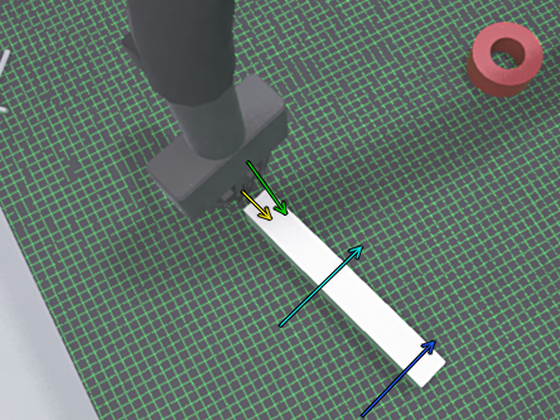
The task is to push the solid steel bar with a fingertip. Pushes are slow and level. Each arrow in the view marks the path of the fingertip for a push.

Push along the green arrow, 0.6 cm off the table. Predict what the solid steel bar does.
It slides along with almost no turn.
